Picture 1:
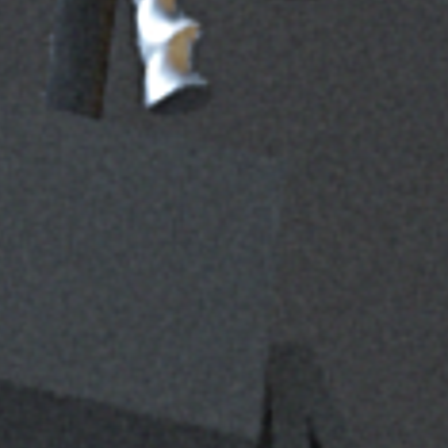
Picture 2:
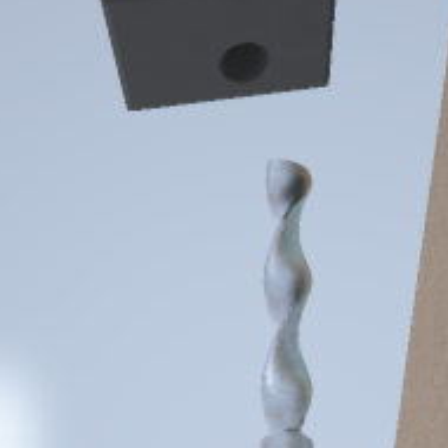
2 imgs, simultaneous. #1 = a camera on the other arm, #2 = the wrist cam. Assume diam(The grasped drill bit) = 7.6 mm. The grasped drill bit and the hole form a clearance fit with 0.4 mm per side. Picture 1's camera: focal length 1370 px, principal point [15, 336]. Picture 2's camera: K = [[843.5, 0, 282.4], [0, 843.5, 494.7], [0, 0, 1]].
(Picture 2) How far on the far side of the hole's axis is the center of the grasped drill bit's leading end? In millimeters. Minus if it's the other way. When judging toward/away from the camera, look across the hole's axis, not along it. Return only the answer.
2
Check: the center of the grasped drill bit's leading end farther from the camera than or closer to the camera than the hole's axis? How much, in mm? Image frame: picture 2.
2 mm farther
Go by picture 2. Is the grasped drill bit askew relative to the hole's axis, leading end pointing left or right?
right
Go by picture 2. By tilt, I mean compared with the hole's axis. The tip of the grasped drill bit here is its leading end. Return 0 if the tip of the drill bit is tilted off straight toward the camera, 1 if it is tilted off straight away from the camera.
1
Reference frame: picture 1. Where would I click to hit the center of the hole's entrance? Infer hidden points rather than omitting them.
[116, 198]
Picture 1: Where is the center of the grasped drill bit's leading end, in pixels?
[182, 100]
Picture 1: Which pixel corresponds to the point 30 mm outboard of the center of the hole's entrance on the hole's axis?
[154, 63]
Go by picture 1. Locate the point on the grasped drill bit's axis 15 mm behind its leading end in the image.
[173, 49]
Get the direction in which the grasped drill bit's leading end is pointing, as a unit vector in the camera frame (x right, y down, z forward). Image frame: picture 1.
[-0.03, 0.55, -0.84]
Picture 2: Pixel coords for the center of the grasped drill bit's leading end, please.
[289, 168]
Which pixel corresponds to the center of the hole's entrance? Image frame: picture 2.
[245, 63]
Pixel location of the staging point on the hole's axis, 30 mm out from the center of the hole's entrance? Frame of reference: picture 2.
[273, 219]
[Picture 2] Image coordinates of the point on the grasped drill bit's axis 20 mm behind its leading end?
[288, 271]
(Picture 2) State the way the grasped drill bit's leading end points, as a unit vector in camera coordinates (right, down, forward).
[0.01, -0.93, 0.36]
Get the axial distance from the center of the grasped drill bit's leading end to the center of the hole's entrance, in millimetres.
20
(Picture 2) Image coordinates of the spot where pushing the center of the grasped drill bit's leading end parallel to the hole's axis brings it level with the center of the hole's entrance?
[270, 66]
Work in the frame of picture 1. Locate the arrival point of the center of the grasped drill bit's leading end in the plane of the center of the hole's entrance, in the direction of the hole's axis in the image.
[160, 196]
